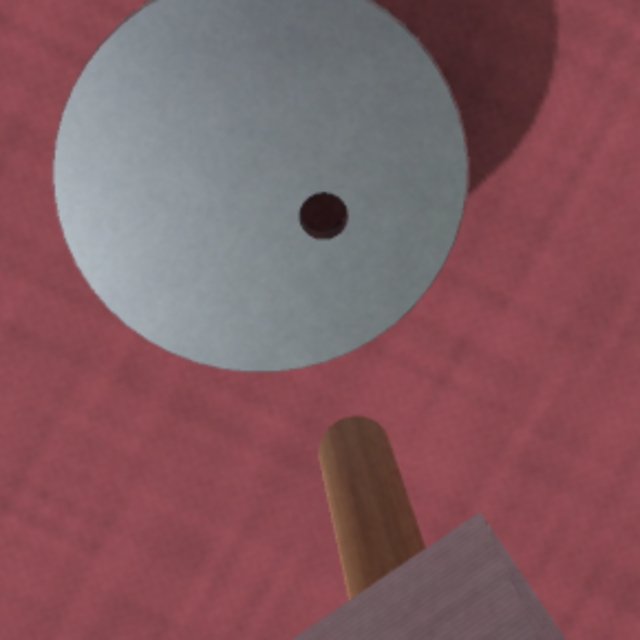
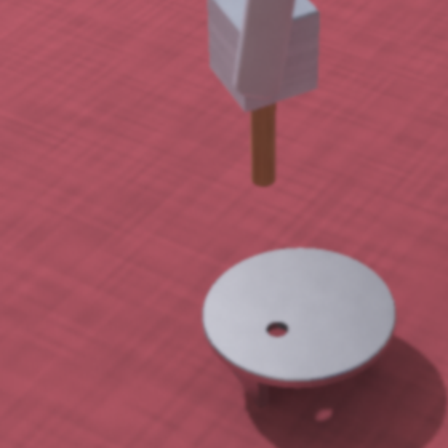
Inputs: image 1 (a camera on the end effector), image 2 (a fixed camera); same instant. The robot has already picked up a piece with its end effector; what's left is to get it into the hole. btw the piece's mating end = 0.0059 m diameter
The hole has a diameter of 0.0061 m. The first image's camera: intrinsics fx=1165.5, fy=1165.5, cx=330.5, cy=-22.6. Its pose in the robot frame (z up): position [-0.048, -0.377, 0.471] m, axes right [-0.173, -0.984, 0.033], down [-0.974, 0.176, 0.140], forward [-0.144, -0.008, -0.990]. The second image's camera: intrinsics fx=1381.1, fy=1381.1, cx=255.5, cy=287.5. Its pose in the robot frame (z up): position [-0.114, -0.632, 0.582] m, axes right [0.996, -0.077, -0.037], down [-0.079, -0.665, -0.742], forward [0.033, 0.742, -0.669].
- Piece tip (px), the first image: (354, 450)
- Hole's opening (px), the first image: (323, 216)
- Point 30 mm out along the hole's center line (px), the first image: (331, 320)
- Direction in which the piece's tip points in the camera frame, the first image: [-0.12, -0.10, 0.99]
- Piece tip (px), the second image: (263, 178)
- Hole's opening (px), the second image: (277, 329)
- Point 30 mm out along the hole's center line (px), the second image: (274, 241)
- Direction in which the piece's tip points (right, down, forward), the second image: [0.01, 0.68, 0.73]
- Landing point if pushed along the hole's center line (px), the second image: (269, 332)
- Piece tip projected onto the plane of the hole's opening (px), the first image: (333, 230)
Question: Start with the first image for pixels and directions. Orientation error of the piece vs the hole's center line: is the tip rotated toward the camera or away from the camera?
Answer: Away
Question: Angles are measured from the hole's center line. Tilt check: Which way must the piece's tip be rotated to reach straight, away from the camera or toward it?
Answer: The tip must be rotated 2° toward the camera.
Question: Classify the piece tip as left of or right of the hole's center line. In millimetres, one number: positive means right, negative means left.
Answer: 1
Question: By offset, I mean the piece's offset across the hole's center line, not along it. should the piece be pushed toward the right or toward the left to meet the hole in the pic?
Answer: toward the left
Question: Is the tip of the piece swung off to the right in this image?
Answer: No.
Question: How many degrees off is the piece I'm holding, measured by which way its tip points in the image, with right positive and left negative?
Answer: -5°
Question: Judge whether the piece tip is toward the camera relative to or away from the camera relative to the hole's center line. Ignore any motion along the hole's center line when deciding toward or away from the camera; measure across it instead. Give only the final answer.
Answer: Away
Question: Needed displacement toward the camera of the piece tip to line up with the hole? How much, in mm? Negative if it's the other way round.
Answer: 2
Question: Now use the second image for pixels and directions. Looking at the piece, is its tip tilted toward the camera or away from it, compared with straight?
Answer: away
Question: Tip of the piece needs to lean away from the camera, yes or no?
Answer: No
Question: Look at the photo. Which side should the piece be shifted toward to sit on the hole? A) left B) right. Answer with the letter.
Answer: B
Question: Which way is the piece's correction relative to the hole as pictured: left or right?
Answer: Right
